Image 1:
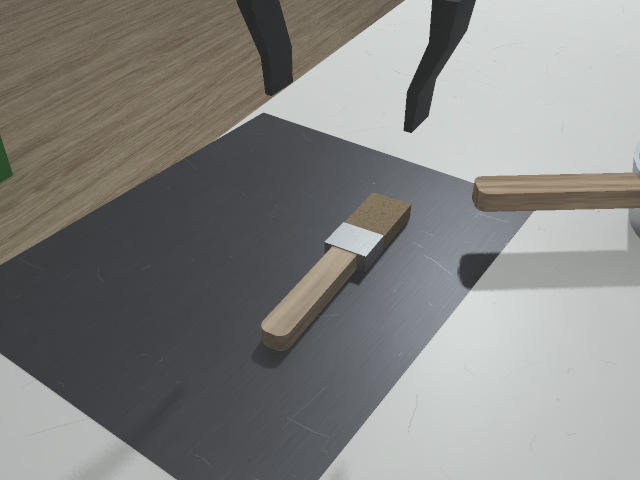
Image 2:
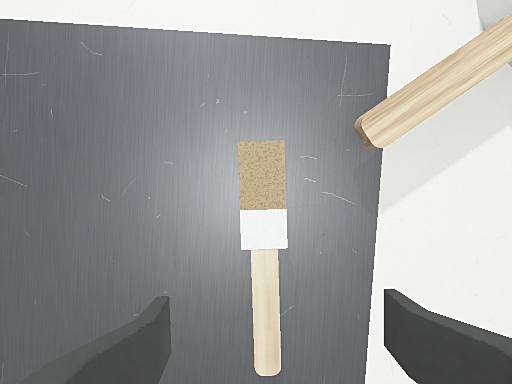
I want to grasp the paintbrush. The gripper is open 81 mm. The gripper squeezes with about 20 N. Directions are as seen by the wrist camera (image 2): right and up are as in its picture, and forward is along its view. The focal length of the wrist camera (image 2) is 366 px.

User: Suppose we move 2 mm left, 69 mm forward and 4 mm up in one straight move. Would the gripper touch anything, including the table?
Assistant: No

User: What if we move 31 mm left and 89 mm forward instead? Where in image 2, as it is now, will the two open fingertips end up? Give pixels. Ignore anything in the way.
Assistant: [154, 272] and [284, 268]

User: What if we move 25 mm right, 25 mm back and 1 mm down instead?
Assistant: [232, 357] and [490, 348]

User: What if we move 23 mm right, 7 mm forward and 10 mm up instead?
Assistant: [233, 293] and [435, 286]

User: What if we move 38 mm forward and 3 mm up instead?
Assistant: [188, 290] and [356, 284]
